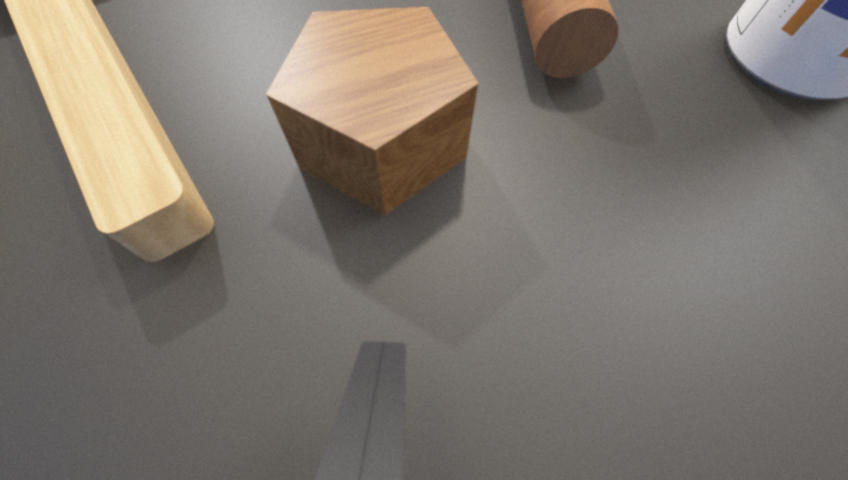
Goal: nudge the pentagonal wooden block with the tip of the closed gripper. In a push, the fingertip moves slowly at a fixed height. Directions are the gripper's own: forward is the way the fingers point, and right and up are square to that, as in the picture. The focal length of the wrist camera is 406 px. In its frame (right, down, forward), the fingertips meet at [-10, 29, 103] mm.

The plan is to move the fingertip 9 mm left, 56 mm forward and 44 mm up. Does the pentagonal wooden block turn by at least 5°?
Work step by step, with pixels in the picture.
The push goes from [385, 355] to [375, 135].
In the picture, it goes mostly up.
The center of mass is at [378, 107]. Projected to the push's height, it's at [374, 79].
The push's line passes through the center of mass.
Pushing up, through the center of mass, slides it with almost no turn.
Answer: No

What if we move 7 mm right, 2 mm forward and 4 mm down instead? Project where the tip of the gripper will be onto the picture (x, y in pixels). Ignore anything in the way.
[412, 364]

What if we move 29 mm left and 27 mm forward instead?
[302, 292]
